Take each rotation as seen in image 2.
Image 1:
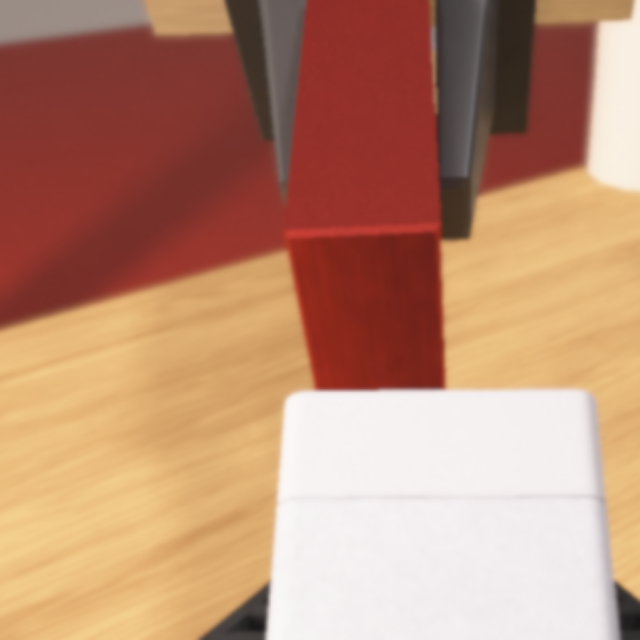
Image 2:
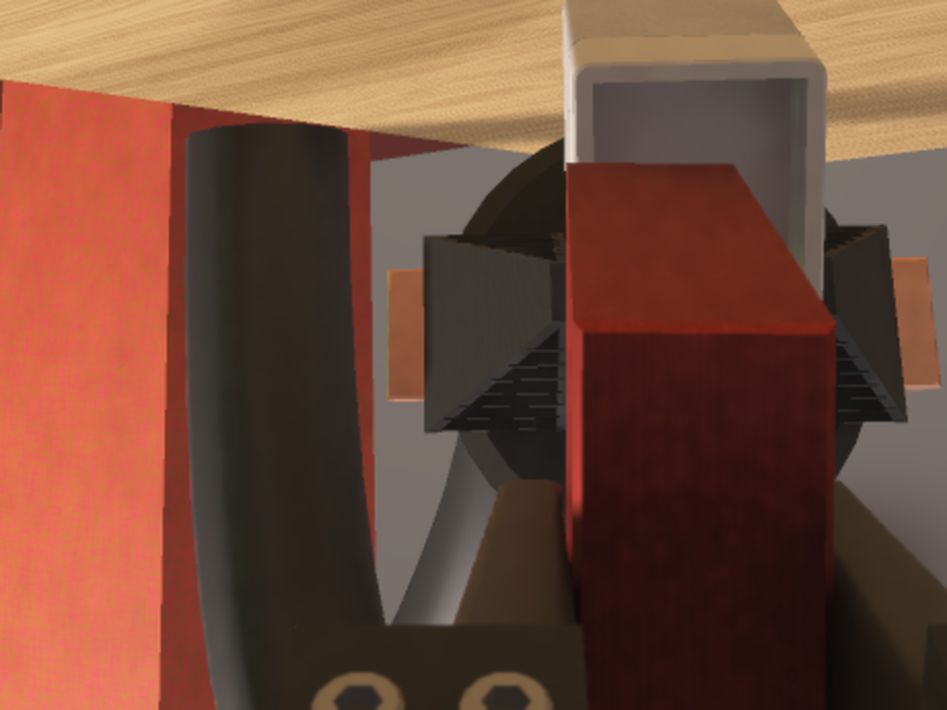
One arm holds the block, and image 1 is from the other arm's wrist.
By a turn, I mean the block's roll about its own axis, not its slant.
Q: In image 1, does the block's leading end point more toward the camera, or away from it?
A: Toward

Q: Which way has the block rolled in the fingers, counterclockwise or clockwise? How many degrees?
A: 0.1 degrees counterclockwise
